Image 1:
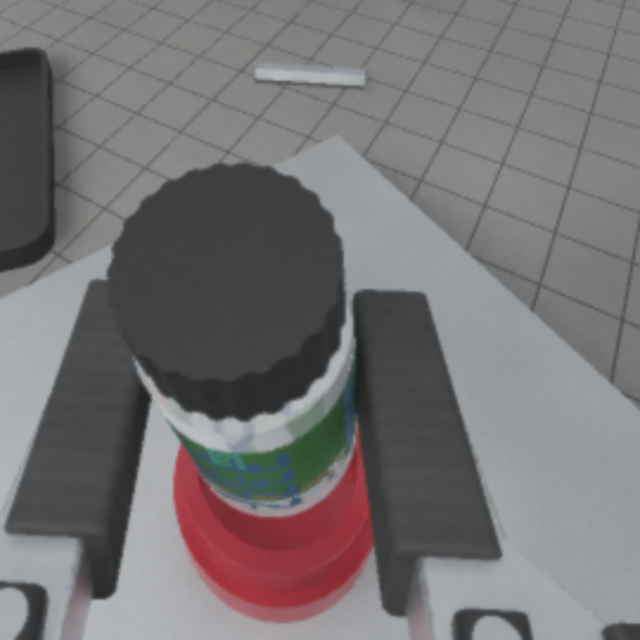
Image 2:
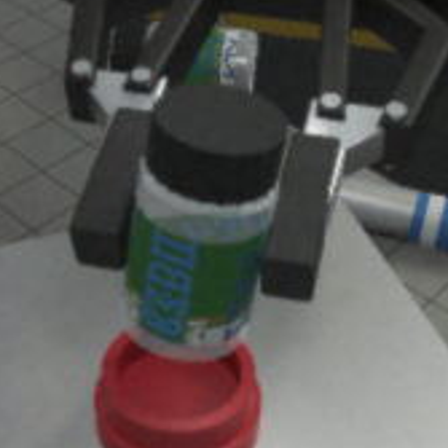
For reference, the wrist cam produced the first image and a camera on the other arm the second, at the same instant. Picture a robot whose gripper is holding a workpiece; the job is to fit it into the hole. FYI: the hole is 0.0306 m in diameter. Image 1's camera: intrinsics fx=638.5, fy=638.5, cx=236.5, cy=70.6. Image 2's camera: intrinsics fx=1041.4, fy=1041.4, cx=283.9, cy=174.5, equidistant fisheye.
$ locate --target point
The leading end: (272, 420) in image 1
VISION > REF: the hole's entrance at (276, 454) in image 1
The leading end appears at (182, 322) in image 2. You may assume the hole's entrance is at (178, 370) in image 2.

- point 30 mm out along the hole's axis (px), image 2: (180, 280)
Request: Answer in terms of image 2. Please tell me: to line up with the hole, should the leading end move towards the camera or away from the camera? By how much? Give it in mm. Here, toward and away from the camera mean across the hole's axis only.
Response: 0.5 mm towards
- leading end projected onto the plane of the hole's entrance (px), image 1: (272, 458)
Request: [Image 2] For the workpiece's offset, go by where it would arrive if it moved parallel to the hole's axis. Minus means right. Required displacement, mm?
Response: 0.8 mm
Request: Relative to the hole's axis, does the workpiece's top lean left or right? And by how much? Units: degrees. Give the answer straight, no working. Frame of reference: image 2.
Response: 6.7° right
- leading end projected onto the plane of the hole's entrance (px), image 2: (181, 368)
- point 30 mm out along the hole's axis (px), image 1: (275, 376)
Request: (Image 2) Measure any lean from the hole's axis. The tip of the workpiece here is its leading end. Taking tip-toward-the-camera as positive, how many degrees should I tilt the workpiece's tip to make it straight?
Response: -4.7 degrees
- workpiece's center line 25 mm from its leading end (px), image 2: (198, 237)
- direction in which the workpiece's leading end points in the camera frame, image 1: [0.14, 0.72, 0.68]
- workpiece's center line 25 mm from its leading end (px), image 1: (254, 362)
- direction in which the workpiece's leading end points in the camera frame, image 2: [-0.19, 0.82, 0.53]
